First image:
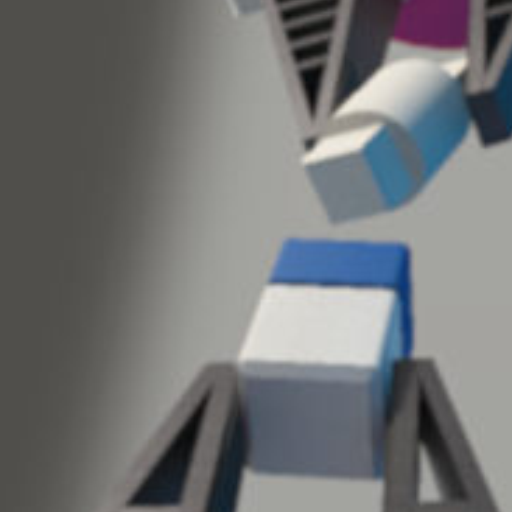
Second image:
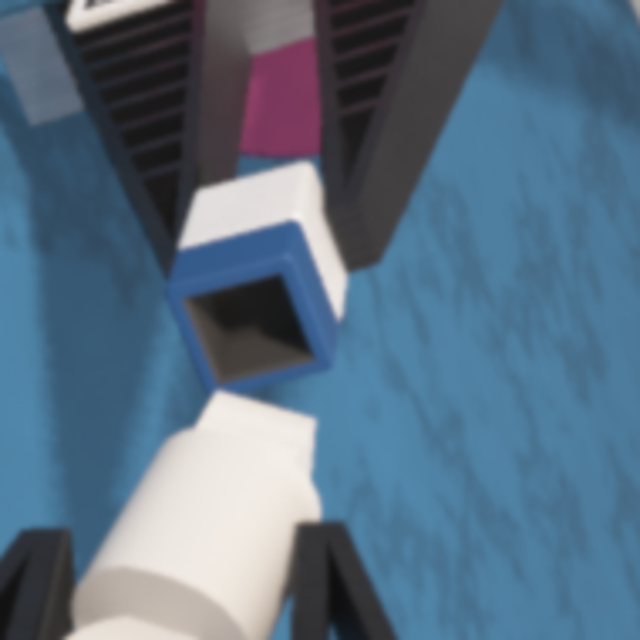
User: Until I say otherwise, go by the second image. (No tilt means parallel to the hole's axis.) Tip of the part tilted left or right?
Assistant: Right

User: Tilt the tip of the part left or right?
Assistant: Left

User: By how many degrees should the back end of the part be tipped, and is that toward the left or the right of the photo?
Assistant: 13°, toward the right.

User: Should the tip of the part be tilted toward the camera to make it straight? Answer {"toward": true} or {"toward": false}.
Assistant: {"toward": false}

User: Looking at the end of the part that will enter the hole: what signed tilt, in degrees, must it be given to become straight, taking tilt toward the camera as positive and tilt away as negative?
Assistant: -10°

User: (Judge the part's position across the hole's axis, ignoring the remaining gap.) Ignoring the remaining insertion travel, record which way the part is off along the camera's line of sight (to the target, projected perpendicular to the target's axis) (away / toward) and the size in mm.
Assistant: Toward, 2.5 mm

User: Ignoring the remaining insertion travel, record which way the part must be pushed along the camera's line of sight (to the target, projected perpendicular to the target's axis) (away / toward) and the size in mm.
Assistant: Away, 2.5 mm

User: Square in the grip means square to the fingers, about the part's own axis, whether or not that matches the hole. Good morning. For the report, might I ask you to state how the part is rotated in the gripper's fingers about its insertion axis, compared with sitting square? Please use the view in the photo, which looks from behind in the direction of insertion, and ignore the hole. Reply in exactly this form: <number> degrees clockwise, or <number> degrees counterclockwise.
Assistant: 6 degrees clockwise

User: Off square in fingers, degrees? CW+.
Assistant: +6°

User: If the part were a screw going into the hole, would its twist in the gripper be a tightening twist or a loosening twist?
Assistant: It would be a tightening twist of 6 degrees.

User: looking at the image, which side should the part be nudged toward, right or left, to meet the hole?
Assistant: left

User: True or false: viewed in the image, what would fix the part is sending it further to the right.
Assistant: False

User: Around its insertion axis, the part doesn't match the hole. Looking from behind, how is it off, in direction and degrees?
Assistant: Clockwise by 24°
